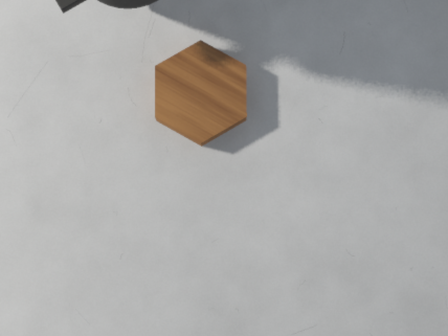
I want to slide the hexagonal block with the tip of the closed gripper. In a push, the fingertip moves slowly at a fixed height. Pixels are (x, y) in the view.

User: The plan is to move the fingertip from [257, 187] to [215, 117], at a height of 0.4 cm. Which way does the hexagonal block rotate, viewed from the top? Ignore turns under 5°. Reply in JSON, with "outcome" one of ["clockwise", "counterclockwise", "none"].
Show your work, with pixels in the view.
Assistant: In the view, it goes mostly up.
The center of mass is at [201, 93].
The push's line passes through the center of mass.
Pushing up, through the center of mass, slides it with almost no turn.
Answer: {"outcome": "none"}
